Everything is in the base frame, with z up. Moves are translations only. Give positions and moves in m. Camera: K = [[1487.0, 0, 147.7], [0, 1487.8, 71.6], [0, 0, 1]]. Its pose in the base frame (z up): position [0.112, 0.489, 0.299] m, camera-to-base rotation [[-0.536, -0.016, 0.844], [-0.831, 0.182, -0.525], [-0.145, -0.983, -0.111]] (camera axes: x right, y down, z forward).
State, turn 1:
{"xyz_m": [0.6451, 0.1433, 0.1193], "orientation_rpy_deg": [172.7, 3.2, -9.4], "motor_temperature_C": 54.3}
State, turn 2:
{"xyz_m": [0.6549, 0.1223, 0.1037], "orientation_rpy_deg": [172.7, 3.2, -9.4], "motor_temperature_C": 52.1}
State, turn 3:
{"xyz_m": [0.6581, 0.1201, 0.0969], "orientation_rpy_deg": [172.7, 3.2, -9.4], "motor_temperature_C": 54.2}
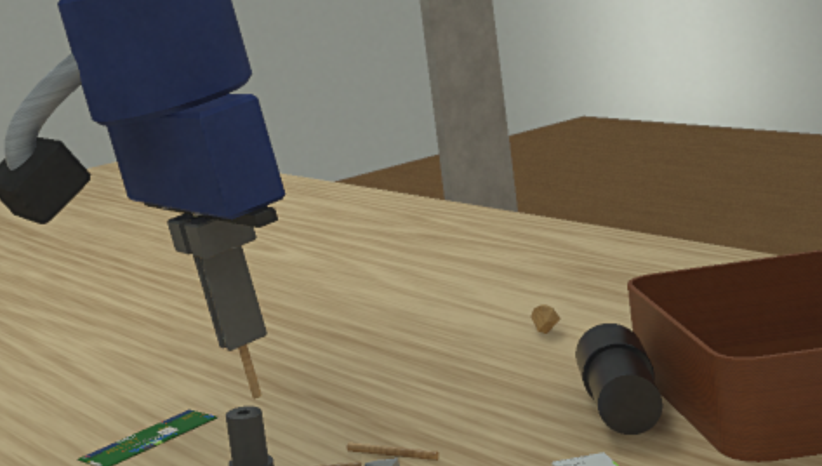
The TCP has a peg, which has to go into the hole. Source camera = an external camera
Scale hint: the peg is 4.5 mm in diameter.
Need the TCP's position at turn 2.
[0.6549, 0.1223, 0.1037]
